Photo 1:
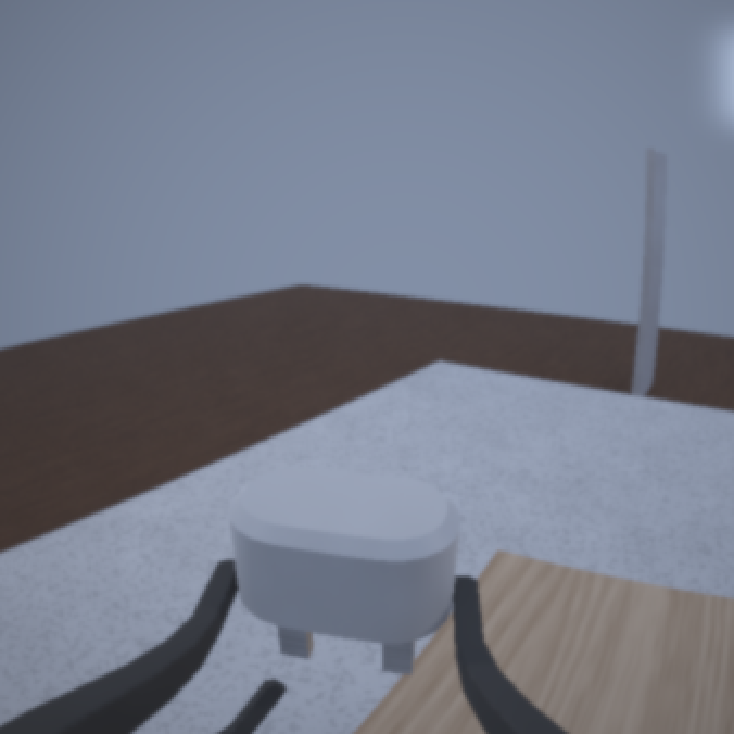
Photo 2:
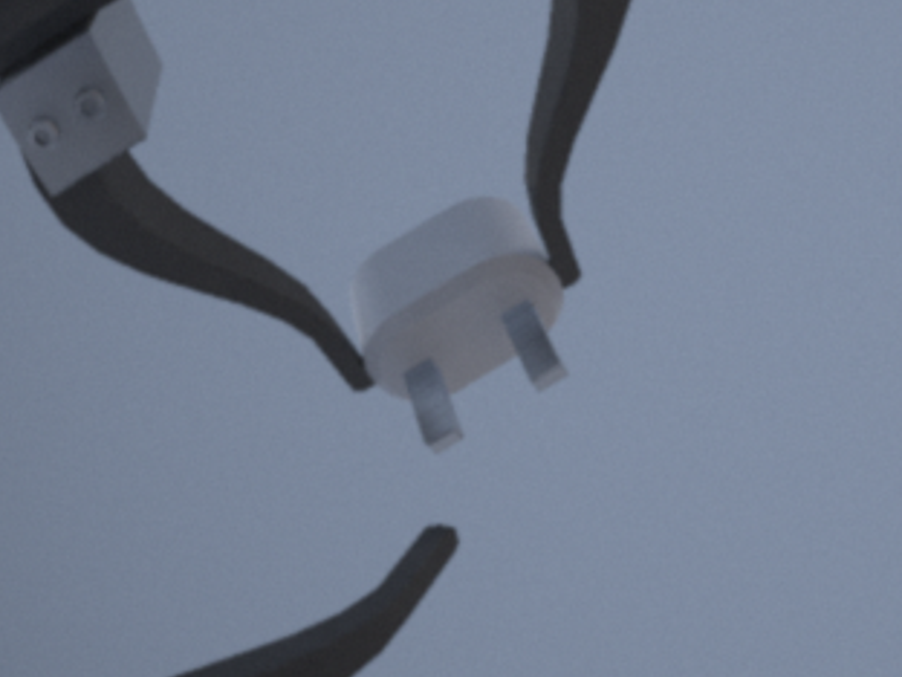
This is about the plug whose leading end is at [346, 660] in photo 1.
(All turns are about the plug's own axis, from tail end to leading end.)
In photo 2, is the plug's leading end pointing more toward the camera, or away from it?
Toward
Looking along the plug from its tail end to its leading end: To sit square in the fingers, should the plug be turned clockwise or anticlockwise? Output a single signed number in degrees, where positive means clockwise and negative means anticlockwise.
-6
